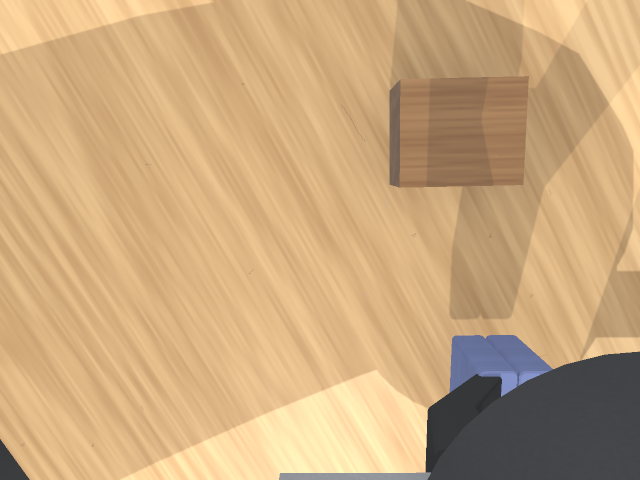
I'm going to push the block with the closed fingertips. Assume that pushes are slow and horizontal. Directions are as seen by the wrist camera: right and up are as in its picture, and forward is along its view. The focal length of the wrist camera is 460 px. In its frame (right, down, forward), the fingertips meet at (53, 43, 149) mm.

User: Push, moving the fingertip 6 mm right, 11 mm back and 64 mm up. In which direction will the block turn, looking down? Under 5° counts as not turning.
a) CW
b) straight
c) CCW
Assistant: c

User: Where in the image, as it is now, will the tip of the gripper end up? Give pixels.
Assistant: (515, 168)
